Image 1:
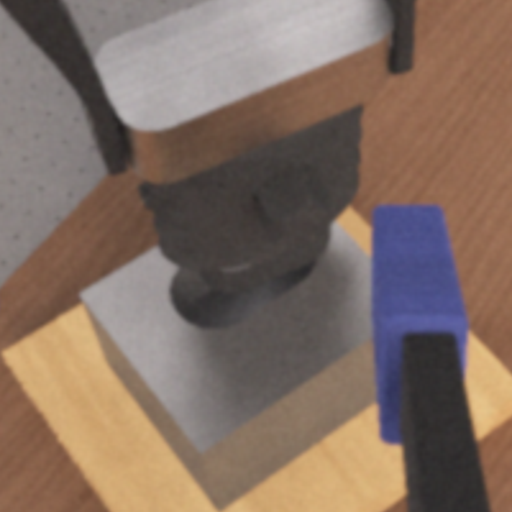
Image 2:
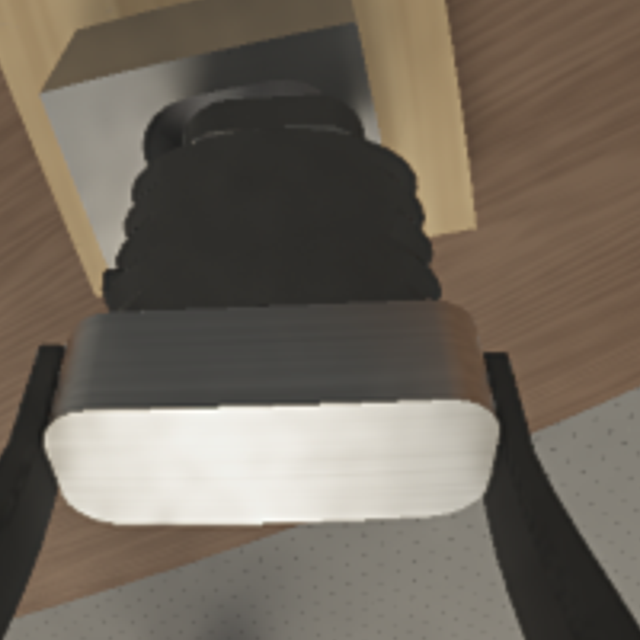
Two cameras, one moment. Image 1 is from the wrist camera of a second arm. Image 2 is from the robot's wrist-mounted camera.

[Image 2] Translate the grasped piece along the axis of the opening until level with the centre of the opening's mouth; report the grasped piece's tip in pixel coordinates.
[274, 130]
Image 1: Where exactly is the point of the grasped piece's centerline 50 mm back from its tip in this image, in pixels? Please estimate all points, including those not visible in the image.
[252, 112]
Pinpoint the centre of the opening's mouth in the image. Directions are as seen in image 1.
[244, 270]
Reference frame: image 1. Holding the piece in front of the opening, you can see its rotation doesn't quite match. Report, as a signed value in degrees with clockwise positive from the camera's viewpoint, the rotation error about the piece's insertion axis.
+10 degrees
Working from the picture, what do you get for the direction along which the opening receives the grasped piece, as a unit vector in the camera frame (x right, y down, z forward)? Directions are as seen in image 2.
[0.06, -0.60, 0.80]
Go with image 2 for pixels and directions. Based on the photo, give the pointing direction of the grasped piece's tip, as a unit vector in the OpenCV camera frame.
[0.05, -0.66, 0.75]
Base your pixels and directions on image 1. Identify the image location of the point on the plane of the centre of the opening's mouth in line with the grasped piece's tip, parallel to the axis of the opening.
[265, 254]
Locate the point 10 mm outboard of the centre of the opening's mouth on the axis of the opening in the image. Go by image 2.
[238, 168]
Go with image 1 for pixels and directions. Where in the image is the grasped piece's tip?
[264, 249]
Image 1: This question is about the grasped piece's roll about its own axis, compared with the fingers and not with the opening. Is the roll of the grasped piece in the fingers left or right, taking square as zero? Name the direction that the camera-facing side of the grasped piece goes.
right
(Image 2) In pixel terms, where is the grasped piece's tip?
[273, 135]
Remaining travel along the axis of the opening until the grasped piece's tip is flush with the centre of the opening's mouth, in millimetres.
2.0 mm
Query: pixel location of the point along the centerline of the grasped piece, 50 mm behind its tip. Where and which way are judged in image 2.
[273, 342]
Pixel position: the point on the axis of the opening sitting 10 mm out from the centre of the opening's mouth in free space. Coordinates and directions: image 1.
[239, 245]
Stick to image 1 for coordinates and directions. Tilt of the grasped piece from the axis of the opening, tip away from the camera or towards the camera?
away
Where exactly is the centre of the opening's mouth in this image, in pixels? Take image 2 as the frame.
[240, 141]
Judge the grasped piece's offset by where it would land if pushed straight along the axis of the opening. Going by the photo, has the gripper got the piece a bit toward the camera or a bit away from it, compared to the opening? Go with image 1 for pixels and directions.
A bit away from the camera, 3.5 mm.
